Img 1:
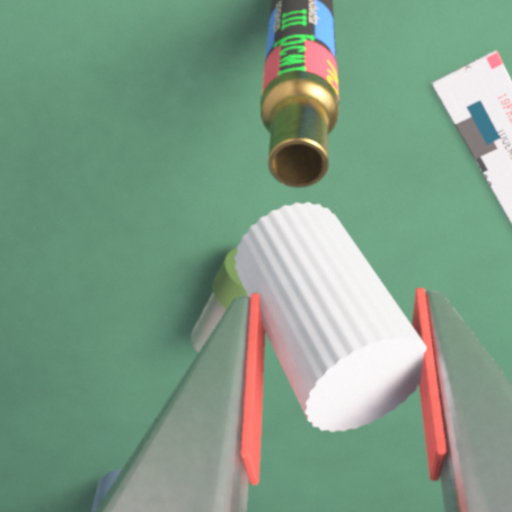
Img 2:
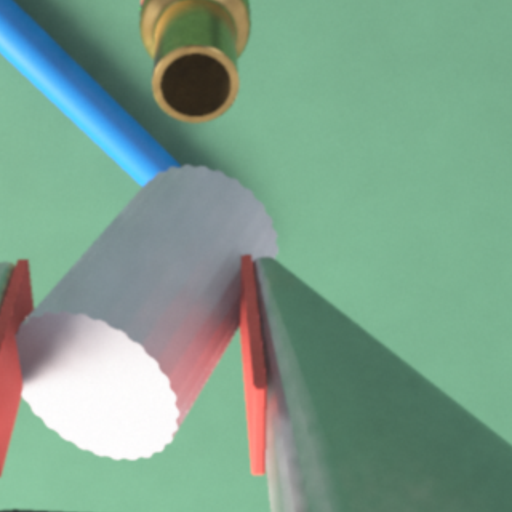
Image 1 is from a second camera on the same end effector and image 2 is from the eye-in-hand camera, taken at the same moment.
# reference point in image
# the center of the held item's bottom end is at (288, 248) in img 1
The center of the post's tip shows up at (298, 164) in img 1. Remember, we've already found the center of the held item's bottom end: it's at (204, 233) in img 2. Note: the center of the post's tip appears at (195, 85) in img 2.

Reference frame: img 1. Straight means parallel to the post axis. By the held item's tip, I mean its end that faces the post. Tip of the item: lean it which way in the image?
Right
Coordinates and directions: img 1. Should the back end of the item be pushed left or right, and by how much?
Left, 23°
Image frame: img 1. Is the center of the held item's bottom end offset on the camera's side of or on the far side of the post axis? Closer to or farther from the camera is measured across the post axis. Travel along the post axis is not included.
Camera's side
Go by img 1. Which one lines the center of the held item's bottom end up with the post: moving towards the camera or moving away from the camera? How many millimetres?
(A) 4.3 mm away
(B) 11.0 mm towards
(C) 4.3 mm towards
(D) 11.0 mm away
A
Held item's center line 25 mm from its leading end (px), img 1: (356, 365)
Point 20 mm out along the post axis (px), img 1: (296, 231)
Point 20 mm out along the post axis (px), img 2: (196, 161)
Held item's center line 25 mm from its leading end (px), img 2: (108, 364)
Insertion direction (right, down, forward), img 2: [0.01, -0.61, 0.79]
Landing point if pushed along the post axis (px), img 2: (202, 113)
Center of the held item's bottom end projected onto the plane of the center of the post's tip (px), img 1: (292, 146)
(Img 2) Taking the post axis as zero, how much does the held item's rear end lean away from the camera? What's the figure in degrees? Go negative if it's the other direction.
-2
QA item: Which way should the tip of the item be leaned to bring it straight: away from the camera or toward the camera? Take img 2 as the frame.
The tip should be leaned 2° toward the camera.
